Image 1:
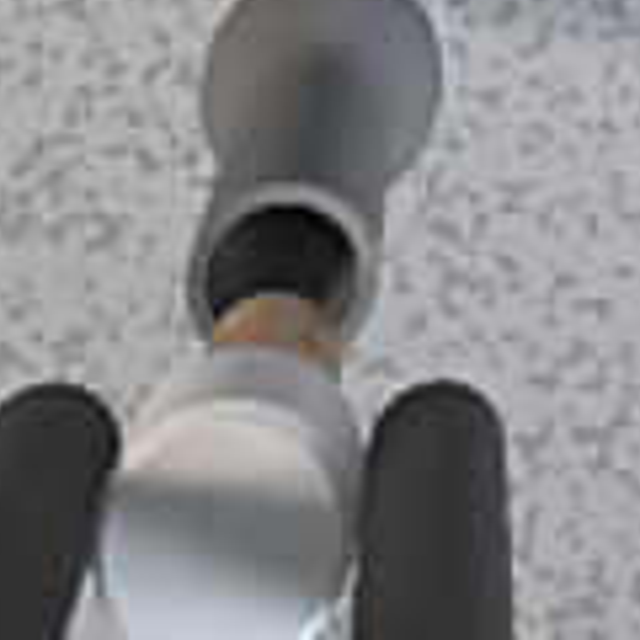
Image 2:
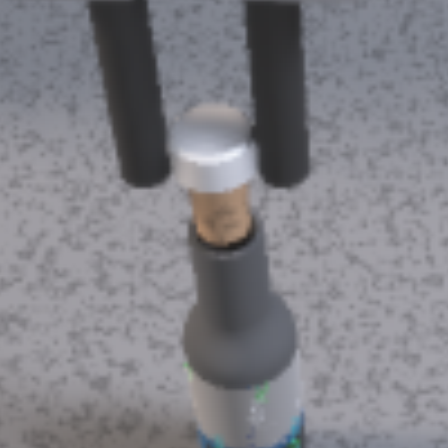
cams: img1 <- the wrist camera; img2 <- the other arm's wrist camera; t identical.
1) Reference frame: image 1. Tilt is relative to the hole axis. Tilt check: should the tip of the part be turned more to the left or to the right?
left
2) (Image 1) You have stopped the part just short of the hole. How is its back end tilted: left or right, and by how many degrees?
Left, 2°
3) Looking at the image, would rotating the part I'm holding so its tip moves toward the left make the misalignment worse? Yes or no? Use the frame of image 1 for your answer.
No
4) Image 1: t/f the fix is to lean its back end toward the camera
false
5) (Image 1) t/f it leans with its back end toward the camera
true
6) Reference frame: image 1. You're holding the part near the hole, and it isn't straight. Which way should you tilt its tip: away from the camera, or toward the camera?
toward
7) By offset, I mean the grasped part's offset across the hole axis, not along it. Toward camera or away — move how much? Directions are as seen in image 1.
3.8 mm toward the camera.
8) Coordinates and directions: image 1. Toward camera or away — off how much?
3.8 mm away from the camera.
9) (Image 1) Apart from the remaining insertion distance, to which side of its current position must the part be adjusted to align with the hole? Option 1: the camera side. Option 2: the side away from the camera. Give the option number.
1
